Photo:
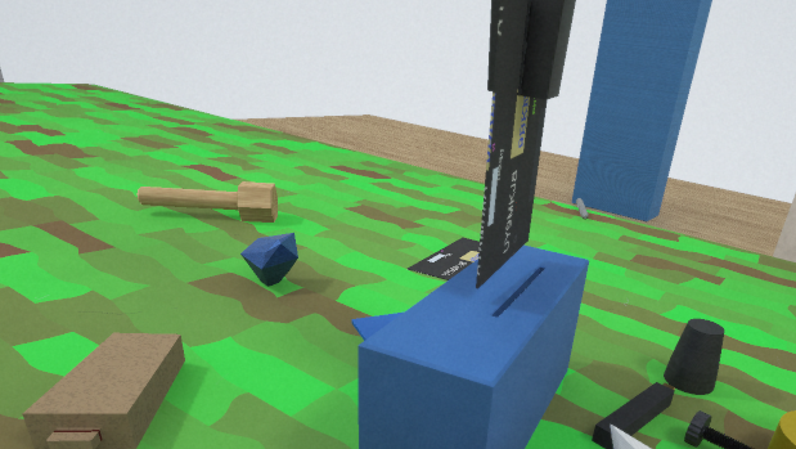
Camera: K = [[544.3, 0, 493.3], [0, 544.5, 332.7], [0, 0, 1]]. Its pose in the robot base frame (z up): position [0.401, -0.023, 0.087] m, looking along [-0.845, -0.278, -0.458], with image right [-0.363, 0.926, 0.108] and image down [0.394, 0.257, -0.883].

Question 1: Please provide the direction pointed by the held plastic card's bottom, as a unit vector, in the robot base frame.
[-0.05, -0.01, -1.00]
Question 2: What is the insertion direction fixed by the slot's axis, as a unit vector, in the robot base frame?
[0.00, 0.00, -1.00]
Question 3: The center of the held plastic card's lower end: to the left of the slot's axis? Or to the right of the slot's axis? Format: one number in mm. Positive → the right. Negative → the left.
-7.4
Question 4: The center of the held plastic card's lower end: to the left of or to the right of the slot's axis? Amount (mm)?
Left, 7.4 mm
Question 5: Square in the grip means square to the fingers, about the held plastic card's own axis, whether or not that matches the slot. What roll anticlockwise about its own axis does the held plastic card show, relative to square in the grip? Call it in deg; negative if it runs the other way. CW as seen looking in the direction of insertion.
0
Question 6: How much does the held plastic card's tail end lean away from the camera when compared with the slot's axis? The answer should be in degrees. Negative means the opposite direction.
-3
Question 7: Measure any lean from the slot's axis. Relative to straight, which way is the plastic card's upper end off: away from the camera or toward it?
Its upper end is off toward the camera.
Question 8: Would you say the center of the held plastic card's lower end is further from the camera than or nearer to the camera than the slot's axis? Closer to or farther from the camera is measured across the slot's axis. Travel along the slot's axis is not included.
Further
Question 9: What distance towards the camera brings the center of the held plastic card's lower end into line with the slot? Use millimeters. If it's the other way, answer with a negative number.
8.8
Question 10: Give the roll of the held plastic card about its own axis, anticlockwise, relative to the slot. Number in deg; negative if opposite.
0
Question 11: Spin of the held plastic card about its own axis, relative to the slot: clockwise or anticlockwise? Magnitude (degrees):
0°
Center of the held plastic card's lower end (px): [504, 262]
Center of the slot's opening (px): [521, 288]
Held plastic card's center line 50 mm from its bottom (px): [520, 124]
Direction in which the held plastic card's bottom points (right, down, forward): [-0.09, 0.86, 0.51]
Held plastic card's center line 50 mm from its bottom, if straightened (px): [522, 123]
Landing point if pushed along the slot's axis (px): [502, 277]
